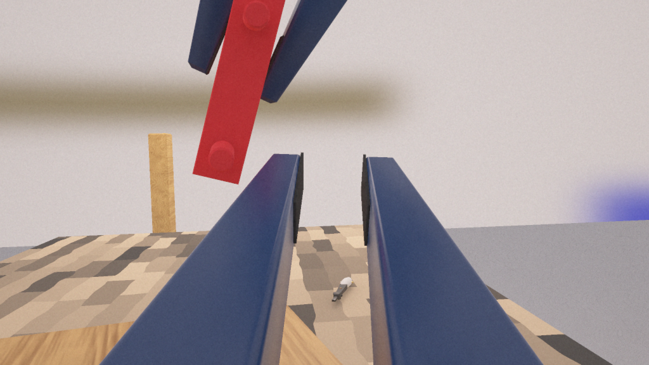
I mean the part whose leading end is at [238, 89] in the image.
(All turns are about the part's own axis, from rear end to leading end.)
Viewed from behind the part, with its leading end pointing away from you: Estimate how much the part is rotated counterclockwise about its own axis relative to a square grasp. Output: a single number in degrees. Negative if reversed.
-9

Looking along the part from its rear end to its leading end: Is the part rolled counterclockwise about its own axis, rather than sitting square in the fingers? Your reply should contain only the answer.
No

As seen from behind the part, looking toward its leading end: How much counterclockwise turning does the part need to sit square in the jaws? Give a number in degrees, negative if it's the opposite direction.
9

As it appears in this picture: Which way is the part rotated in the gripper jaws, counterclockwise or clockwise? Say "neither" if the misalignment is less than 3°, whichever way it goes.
Counterclockwise

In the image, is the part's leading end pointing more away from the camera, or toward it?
Toward
